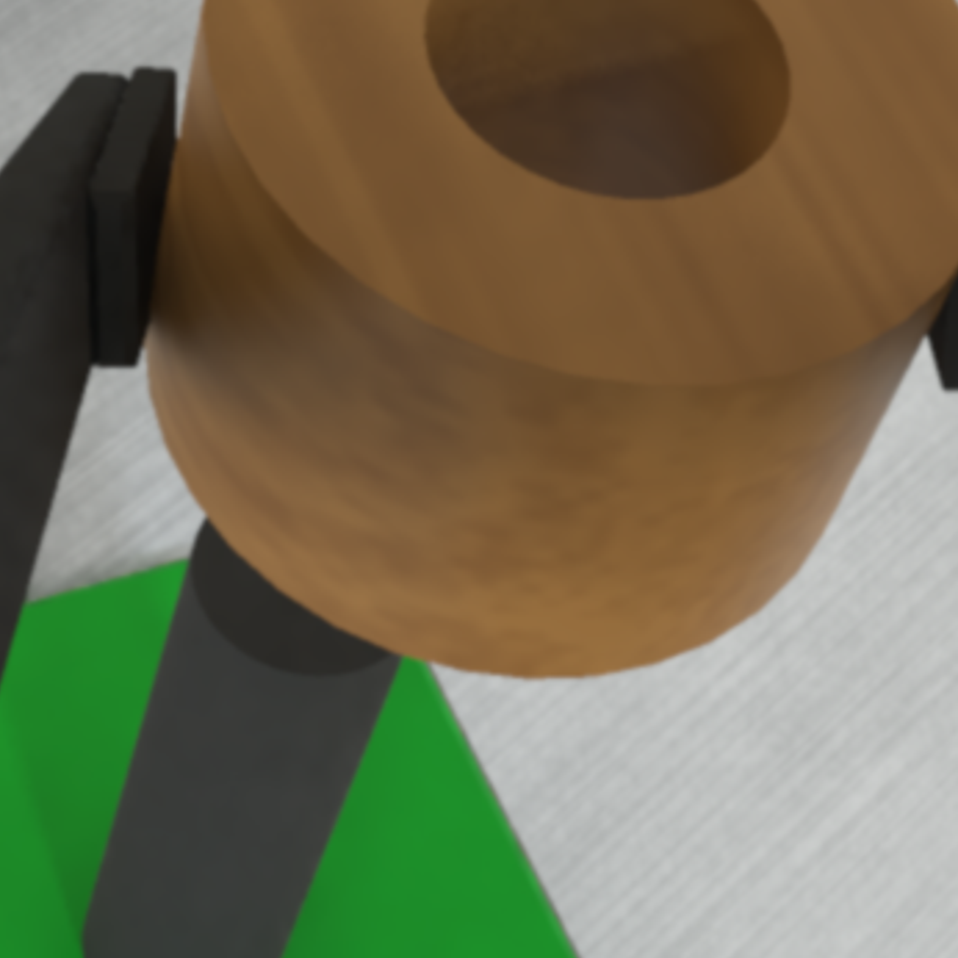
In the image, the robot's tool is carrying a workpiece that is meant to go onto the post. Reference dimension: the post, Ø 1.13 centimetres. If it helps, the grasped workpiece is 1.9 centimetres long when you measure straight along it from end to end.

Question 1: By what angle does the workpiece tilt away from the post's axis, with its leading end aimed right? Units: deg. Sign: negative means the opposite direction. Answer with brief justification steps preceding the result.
Leading end at (502, 369)
10 mm back along its center line: (554, 216)
If it were straight, that would be at (564, 214)
The difference has a component of 8.7 px left
At about 26.23 px/mm, that's 8.7 / 26.23 = 0.3 mm
Its rear end leans asin(0.3 / 10) = 2° that way, so its leading end points right
Answer: 2

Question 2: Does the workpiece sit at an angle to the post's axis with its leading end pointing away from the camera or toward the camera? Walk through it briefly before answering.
Leading end at (502, 369)
10 mm back along its center line: (554, 216)
If it were straight, that would be at (564, 214)
The difference has a component of 5.2 px toward the camera
At about 19.26 px/mm, that's 5.2 / 19.26 = 0.3 mm
Its rear end leans asin(0.3 / 10) = 2° that way, so its leading end points away from the camera
Answer: away

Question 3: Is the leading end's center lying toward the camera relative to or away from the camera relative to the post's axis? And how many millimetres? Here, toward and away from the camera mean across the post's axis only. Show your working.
Leading end at (502, 369), post at (309, 572)
Gap along the axis ≈ 23.8 mm
Pushed straight on, it lands at (381, 673)
Its miss has a component of 69.8 px toward the camera
Scale that way ≈ 17.85 px/mm
Offset = 69.8 / 17.85 = 3.9 mm
Answer: toward, 3.9 mm

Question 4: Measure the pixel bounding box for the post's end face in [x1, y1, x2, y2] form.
[190, 474, 425, 676]

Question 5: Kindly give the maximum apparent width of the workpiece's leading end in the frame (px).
714 px

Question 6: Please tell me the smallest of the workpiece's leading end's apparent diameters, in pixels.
563 px

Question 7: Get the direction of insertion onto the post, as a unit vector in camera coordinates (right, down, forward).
[-0.25, 0.63, 0.73]

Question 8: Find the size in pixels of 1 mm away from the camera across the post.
17.5

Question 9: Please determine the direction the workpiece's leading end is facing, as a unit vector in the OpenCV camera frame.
[-0.21, 0.62, 0.75]

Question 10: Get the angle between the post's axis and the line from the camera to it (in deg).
35°

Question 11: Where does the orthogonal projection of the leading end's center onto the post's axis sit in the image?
(416, 260)

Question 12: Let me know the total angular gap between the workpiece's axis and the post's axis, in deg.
2°
